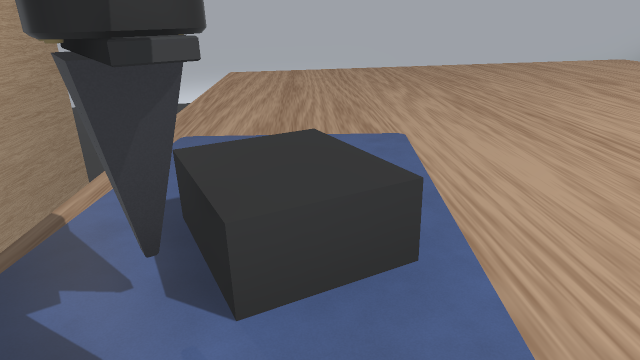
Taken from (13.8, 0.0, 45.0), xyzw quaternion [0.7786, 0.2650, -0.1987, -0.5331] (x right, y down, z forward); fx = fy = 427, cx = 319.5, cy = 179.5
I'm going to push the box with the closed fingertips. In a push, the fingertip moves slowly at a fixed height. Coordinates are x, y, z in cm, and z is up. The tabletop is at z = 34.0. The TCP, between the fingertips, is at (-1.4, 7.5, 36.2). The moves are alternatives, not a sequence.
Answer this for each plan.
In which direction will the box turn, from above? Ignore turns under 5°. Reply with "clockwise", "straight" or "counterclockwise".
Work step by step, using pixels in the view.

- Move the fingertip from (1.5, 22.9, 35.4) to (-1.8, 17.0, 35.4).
Center of mass: (285, 200)
Path: (397, 177) to (296, 195)
Looking along the push, its line passes 2.0 cm right of the center of mass.
Pushing on the right turns it counterclockwise.
Answer: counterclockwise

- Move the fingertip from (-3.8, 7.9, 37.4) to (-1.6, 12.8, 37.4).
Center of mass: (285, 200)
Path: (124, 209) to (242, 186)
The line of the push goes through the center of mass.
That leaves almost no lever to turn it.
Answer: straight
